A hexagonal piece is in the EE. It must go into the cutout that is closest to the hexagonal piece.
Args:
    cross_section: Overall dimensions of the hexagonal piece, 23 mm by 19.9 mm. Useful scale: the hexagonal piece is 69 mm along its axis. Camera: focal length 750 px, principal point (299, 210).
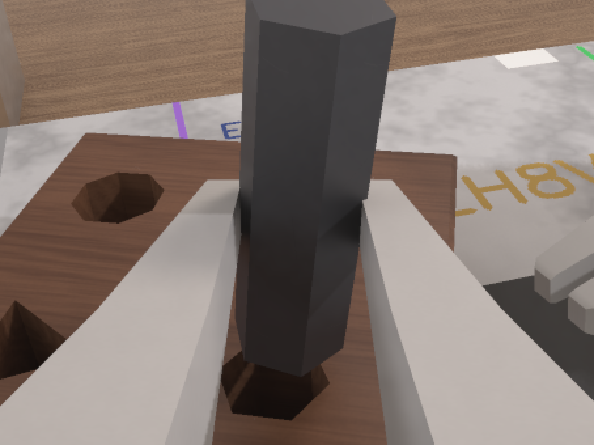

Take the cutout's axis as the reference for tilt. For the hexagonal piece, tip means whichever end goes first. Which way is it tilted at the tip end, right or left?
left
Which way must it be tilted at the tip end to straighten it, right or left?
right
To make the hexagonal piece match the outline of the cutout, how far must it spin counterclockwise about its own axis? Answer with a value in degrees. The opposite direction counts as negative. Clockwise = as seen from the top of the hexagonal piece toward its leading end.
6
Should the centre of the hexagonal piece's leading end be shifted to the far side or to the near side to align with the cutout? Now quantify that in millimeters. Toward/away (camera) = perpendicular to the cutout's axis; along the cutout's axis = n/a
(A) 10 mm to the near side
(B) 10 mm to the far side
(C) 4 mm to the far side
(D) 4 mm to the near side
D
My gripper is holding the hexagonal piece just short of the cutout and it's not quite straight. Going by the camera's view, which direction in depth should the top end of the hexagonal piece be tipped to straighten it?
Away from the camera
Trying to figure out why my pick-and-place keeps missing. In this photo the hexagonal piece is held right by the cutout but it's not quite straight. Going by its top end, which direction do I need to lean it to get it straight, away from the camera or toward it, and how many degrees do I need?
Away from the camera, 2°
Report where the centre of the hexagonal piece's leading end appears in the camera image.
(288, 333)
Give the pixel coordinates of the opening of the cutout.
(272, 376)
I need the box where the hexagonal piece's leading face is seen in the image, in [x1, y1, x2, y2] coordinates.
[235, 295, 341, 375]
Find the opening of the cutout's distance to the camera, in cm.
15.7 cm
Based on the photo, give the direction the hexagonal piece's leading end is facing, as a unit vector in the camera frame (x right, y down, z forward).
[-0.08, 0.79, 0.60]
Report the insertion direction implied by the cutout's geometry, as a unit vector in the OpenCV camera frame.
[0.04, 0.81, 0.58]
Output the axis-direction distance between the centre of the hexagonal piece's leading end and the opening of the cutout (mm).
8 mm
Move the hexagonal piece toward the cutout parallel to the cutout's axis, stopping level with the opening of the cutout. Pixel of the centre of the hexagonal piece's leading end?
(290, 360)
